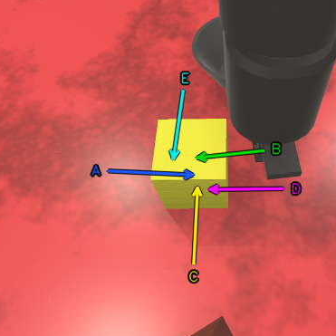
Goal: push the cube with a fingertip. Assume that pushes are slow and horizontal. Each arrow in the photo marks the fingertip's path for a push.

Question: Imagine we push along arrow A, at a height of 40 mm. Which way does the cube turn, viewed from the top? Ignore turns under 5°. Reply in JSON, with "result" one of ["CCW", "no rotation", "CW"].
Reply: {"result": "CCW"}
